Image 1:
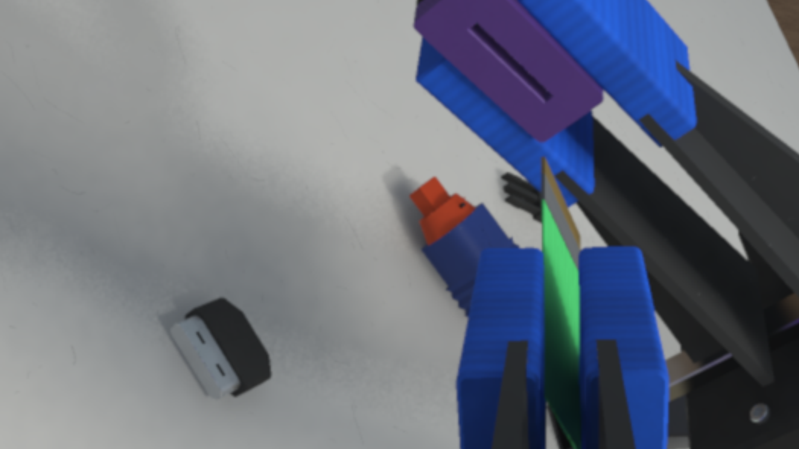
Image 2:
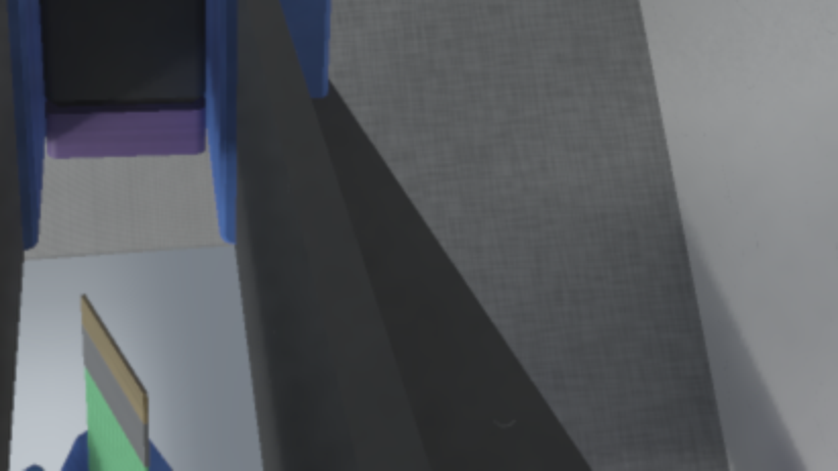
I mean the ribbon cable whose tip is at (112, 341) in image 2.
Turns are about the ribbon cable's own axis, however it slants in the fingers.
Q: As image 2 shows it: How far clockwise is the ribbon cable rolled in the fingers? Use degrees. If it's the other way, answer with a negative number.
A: 18

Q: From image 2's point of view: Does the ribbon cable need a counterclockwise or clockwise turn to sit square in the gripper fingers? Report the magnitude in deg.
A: counterclockwise, 18°

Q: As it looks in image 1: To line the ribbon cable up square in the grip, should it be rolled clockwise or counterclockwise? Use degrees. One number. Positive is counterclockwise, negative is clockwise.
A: -18
